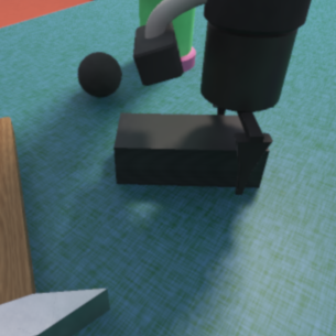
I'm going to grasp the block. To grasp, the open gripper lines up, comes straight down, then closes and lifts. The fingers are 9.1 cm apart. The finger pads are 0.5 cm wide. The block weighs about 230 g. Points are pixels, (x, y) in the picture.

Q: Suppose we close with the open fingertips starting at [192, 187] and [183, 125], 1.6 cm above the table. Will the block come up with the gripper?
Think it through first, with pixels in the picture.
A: Way in: clear.
The fingers overlap it by 2.3 cm from their tips.
Width at the pads: 5.3 cm
Once gripped, the pads press on it head-on.
Weight: about 230 g
Center of mass: [187, 149], 0.1 cm horizontally from the middle of where it's gripped
The pads can hold that.
Answer: Yes
